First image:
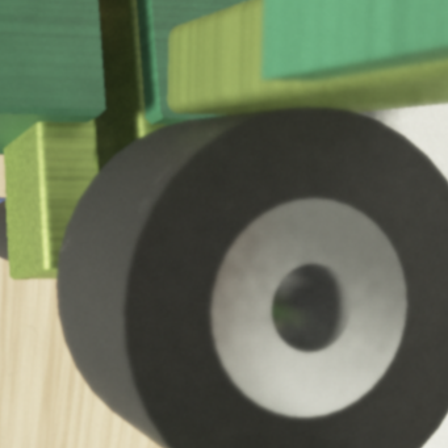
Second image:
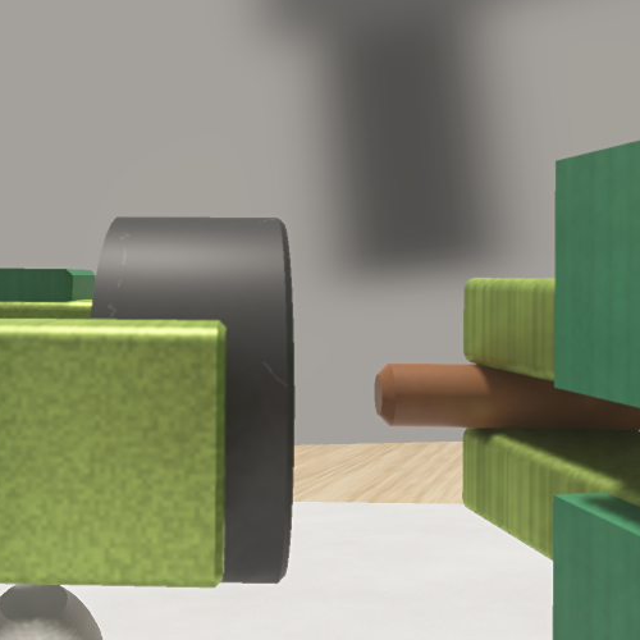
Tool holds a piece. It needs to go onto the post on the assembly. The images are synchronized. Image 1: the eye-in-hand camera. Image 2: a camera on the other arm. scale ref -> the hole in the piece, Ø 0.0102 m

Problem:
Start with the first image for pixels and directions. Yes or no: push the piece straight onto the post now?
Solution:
Yes. It's lined up and straight, so push it straight on.
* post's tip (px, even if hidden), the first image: [163, 269]
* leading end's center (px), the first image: [207, 280]
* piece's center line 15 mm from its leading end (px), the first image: [277, 299]
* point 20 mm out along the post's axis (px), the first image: [240, 289]
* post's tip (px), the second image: [378, 394]
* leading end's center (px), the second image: [281, 393]
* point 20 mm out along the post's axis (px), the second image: [223, 392]
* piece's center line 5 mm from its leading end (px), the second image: [242, 392]
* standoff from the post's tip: 12.4 mm
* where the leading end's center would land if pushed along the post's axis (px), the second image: [378, 394]
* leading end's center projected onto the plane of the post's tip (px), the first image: [163, 269]
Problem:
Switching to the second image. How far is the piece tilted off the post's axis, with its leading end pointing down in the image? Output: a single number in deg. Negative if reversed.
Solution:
0.0
